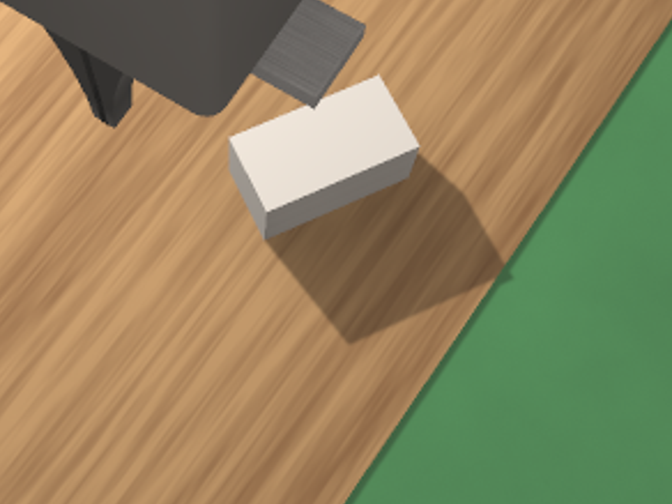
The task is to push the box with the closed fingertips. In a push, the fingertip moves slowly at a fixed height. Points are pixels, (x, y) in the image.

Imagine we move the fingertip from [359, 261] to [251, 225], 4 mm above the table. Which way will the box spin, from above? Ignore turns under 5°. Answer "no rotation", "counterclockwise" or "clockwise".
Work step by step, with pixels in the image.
In the image, it goes mostly left.
The center of mass is at [321, 158]. Projected to the push's height, it's at [319, 169].
The push's line passes below the center of mass.
Pushing left, below the center of mass, turns it clockwise.
Answer: clockwise
